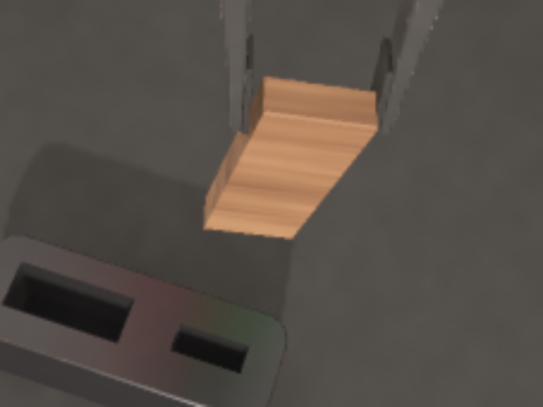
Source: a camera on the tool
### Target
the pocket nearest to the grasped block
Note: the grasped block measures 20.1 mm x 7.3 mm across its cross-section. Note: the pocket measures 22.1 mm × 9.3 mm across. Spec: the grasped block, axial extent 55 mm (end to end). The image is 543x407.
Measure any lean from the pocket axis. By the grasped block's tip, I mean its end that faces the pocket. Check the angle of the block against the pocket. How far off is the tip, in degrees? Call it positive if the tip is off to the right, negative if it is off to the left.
-8.0°

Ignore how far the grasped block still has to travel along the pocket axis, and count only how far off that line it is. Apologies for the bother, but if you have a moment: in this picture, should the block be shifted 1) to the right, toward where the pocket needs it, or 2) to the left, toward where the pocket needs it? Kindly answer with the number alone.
2

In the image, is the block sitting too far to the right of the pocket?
Yes

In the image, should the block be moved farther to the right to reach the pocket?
No

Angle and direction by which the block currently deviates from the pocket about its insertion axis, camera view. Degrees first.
15.7° counterclockwise

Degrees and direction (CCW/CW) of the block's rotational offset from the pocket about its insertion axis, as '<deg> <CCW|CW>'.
15.7 CCW

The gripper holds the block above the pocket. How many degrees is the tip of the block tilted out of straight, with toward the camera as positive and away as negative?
-6.4°

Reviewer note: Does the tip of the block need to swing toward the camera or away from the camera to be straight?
The tip needs to swing 6.4° toward the camera.
